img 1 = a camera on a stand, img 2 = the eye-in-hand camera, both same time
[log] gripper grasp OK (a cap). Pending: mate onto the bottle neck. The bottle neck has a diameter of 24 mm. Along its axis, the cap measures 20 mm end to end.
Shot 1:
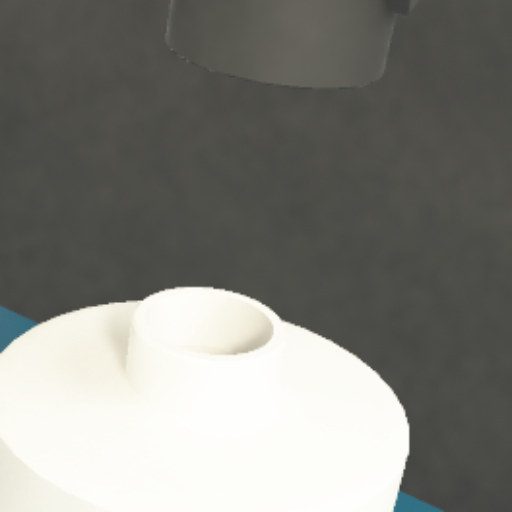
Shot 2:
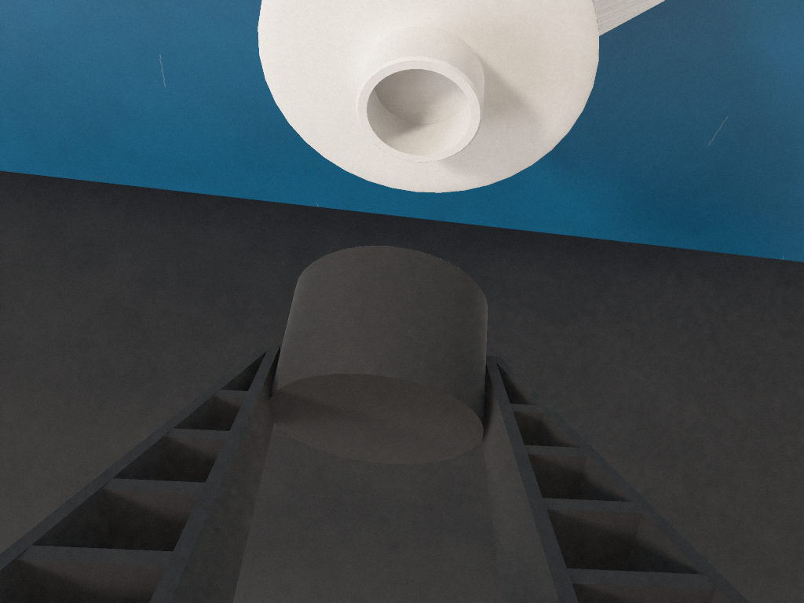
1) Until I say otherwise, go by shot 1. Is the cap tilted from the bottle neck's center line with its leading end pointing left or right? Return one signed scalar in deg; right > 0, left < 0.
-1.2
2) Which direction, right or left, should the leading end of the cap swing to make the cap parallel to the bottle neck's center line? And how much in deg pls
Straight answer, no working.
right, 1.2 deg
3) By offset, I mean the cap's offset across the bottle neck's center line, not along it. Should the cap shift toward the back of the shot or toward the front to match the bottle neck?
Toward the front
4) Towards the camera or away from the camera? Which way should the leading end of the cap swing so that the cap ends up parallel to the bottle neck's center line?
away
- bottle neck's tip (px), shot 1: (209, 322)
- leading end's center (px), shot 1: (274, 55)
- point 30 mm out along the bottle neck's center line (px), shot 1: (237, 134)
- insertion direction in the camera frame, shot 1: [-0.09, 0.82, 0.57]
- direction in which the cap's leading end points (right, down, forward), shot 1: [-0.12, 0.84, 0.53]
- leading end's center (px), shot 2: (391, 304)
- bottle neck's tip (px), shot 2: (418, 114)
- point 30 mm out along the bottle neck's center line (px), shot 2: (401, 232)
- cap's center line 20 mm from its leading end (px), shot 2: (375, 421)
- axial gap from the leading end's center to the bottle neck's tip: 3.99 cm
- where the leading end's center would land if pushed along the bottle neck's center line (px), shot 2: (414, 140)
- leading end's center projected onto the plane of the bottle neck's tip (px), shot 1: (233, 309)
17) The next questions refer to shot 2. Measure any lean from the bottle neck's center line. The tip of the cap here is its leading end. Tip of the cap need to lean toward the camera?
No
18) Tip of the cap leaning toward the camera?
Yes
